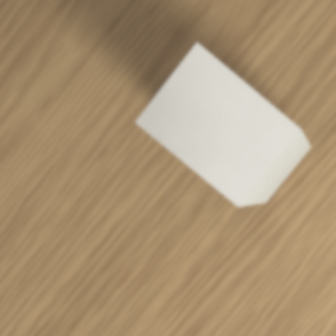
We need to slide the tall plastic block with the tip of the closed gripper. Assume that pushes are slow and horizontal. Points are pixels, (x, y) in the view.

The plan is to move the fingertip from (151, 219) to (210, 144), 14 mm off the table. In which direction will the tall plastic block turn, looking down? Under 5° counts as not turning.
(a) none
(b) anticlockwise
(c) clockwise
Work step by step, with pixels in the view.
In the view, it goes mostly up.
The center of mass is at (237, 136). Projected to the push's height, it's at (246, 141).
The push's line passes left of the center of mass.
Pushing up, left of the center of mass, turns it clockwise.
Answer: c
